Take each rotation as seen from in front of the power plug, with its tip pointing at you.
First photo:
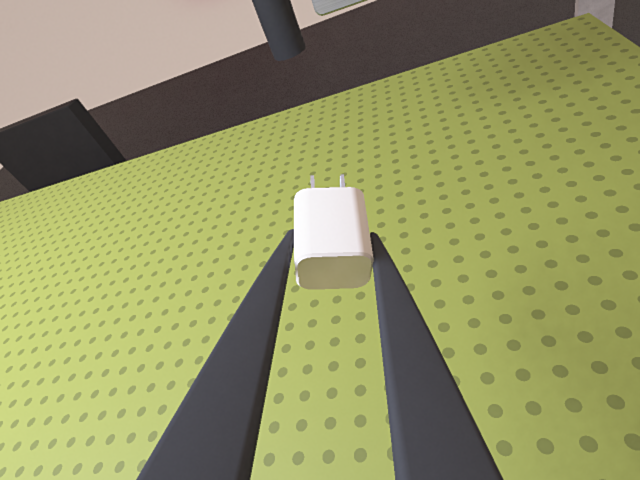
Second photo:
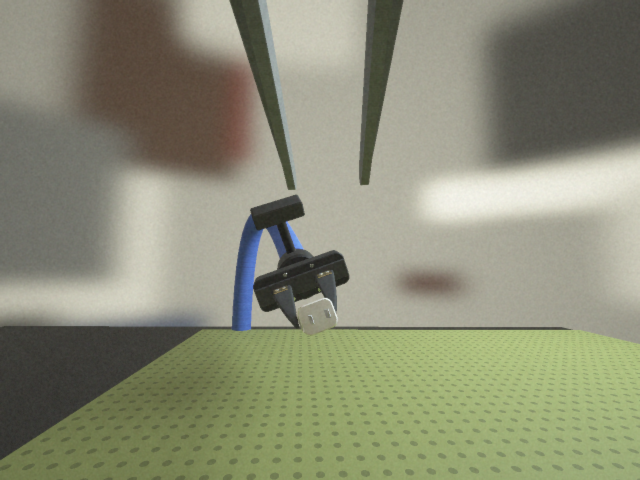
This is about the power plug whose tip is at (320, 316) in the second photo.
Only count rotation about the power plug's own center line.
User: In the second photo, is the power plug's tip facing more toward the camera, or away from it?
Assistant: Toward
